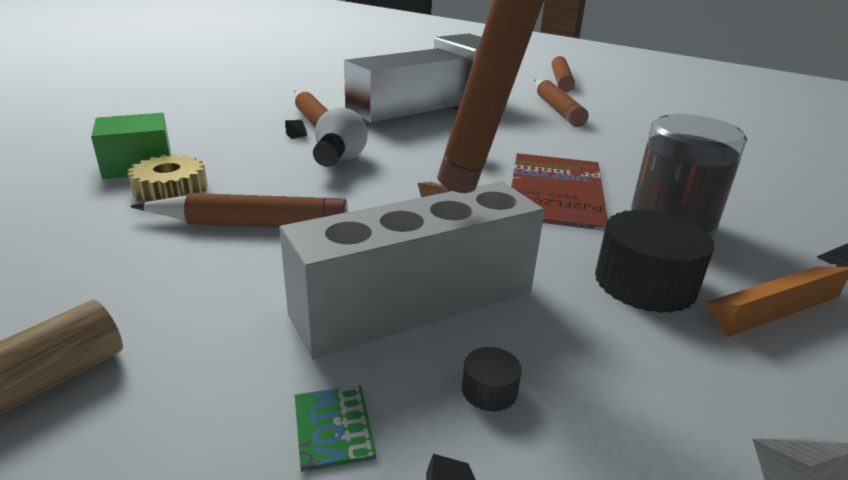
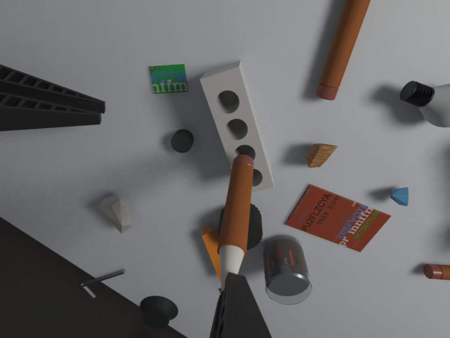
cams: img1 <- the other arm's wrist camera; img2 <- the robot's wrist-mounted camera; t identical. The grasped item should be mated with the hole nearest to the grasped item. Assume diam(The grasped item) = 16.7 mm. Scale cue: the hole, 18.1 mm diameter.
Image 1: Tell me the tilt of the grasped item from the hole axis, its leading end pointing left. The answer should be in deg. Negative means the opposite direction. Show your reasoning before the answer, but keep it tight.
Leading end at (455, 184)
50 mm back along its center line: (496, 65)
If it were straight, that would be at (465, 59)
The difference has a component of 31.5 px right
At about 2.74 px/mm, that's 31.5 / 2.74 = 11.5 mm
Its tail end leans asin(11.5 / 50) = 13° that way, so its leading end points left
Answer: 13
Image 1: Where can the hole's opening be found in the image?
(451, 210)
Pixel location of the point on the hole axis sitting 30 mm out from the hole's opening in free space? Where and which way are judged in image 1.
(456, 142)
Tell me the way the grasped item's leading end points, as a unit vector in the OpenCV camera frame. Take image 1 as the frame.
[-0.27, 0.82, 0.51]
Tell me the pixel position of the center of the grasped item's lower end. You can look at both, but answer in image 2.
(243, 162)
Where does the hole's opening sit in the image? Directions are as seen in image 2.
(244, 154)
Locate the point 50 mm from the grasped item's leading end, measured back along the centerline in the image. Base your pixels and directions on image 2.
(237, 208)
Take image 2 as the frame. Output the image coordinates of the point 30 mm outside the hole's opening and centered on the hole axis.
(244, 171)
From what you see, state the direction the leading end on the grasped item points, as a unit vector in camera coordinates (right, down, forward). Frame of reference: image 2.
[0.13, -0.64, 0.76]
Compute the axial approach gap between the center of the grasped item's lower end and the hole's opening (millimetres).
12.4 mm
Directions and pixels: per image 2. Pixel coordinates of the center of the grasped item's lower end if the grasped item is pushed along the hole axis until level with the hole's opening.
(243, 155)
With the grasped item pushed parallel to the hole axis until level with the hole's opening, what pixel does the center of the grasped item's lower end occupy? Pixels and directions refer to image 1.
(453, 211)
